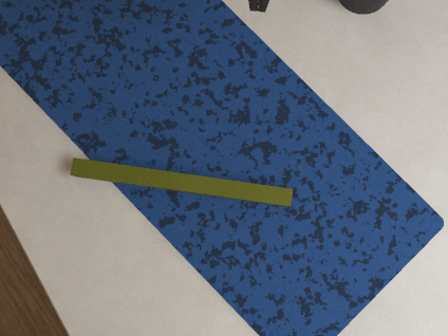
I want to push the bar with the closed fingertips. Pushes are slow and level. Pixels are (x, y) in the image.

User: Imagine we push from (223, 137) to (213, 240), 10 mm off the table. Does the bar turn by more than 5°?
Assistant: Yes
